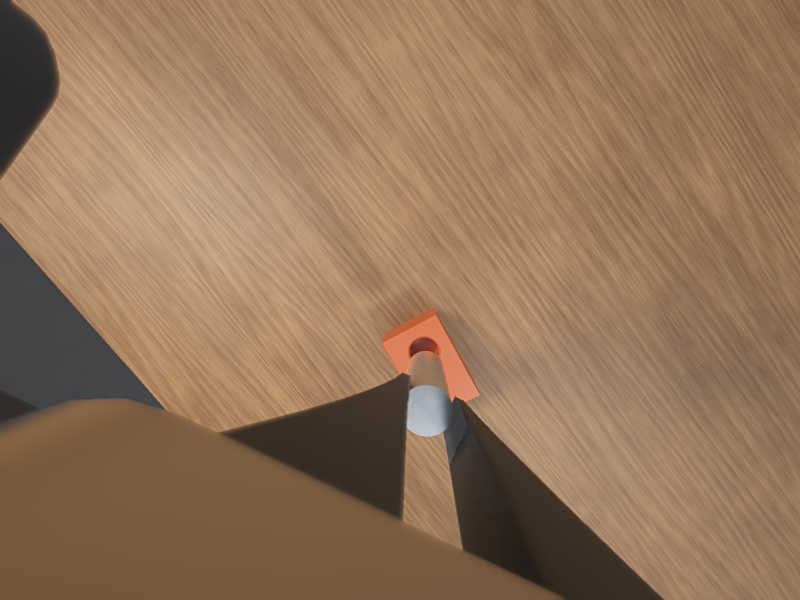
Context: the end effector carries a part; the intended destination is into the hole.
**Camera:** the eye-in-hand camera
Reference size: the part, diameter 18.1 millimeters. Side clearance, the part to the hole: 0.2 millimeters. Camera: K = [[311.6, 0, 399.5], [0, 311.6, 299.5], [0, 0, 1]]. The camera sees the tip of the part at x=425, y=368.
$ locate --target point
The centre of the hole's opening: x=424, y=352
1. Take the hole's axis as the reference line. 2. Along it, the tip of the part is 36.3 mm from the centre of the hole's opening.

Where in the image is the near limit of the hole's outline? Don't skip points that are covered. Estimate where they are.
x=423, y=337

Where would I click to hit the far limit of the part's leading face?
x=426, y=386

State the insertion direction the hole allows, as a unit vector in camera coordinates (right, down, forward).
[0.06, -0.15, 0.99]

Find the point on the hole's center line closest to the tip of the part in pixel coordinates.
x=425, y=374

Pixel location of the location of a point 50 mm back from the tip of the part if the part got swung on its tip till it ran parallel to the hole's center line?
x=429, y=421

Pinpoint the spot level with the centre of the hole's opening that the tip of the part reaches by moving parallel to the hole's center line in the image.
x=424, y=347

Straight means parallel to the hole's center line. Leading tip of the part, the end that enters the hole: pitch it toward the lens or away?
Toward the lens

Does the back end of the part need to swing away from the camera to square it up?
Yes

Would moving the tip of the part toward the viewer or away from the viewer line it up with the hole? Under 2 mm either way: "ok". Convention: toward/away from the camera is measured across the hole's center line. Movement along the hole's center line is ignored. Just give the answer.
away

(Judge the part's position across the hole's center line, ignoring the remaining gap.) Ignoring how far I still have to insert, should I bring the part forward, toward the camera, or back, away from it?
I should bring it back.

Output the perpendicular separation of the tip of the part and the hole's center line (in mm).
3.2 mm
